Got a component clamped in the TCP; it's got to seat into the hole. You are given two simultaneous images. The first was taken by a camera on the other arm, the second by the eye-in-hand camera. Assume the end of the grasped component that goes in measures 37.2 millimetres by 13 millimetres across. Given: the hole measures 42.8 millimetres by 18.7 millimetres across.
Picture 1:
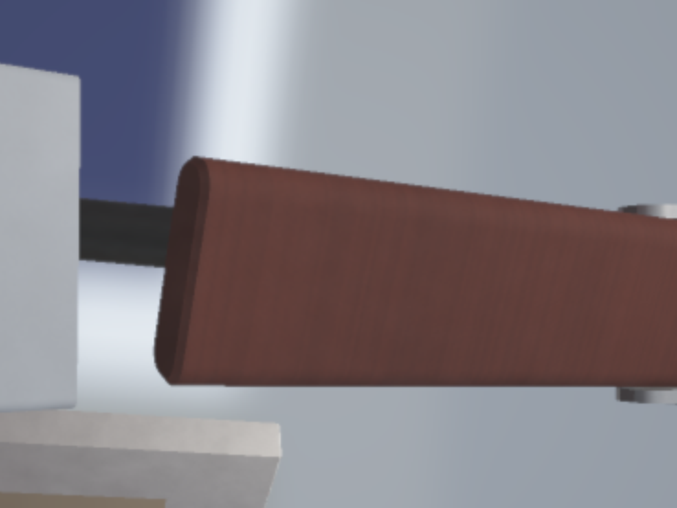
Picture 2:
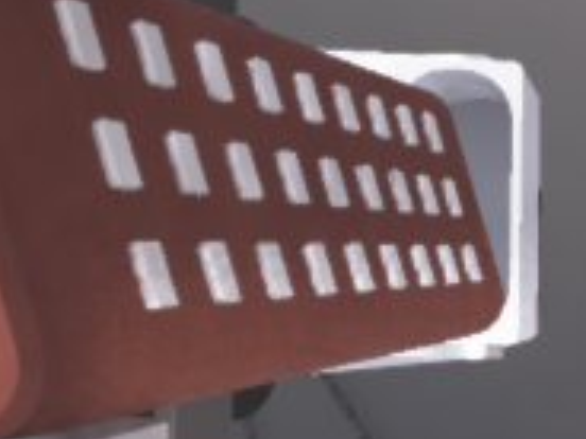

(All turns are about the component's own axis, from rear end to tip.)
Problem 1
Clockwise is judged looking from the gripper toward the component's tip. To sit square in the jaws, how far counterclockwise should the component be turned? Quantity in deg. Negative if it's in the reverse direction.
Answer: -17.1
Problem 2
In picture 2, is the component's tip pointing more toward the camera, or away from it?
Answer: Away
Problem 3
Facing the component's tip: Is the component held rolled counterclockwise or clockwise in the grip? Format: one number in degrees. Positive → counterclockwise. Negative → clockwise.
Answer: -17.1
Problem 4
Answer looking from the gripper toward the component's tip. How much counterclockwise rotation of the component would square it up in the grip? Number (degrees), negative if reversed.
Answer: -17.1
